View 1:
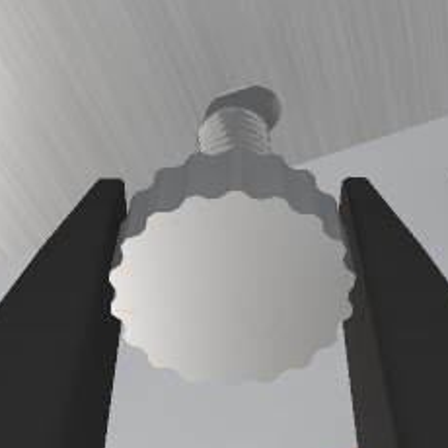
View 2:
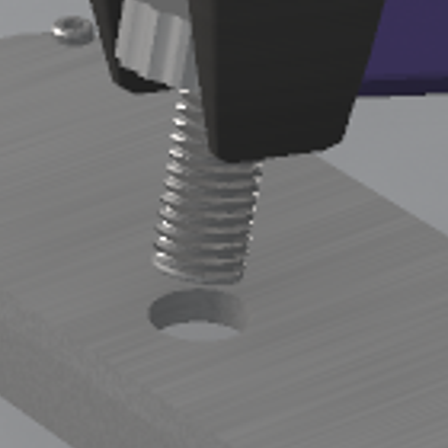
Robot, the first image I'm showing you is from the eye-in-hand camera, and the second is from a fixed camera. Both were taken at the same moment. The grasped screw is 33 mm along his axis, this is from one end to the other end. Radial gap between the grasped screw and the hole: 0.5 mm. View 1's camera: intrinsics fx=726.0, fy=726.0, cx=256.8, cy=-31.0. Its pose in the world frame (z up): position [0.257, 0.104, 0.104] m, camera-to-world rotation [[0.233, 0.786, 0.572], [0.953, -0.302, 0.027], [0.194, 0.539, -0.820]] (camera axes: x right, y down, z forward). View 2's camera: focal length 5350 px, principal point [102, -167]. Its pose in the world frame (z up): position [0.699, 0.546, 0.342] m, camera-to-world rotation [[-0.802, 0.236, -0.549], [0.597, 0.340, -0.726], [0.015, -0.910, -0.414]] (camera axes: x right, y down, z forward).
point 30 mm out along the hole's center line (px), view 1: [284, 274]
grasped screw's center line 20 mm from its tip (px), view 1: [233, 218]
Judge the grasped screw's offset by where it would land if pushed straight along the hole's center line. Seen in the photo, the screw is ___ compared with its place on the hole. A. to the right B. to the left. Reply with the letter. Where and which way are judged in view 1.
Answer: B
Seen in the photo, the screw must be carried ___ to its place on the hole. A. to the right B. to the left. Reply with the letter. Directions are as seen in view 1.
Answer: A
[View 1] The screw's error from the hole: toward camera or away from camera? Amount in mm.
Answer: Toward camera, 1 mm.
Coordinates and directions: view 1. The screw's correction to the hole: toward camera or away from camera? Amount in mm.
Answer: Away from camera, 1 mm.
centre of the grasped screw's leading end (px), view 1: [233, 135]
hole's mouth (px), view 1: [243, 114]
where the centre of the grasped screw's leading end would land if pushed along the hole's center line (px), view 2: [195, 304]
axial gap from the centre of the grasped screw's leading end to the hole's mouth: 5 mm
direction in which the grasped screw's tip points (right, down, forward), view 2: [-0.17, 0.97, 0.18]
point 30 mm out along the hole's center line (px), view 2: [206, 96]
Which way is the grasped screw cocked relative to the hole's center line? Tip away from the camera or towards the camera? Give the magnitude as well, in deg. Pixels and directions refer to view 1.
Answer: 15° away
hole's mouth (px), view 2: [200, 314]
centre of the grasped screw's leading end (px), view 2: [196, 271]
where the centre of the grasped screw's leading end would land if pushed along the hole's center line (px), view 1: [229, 115]
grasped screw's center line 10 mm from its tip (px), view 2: [210, 193]
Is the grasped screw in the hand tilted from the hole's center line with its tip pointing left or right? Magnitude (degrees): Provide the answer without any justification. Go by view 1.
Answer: 7° right
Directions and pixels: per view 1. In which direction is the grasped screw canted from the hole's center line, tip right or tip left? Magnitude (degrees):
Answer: 7° right
